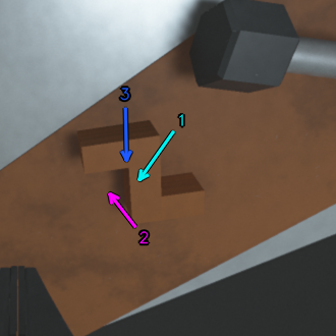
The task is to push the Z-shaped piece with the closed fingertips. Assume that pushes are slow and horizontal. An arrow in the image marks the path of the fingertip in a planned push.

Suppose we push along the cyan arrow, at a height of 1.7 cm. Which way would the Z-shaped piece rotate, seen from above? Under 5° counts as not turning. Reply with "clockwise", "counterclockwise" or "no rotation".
counterclockwise
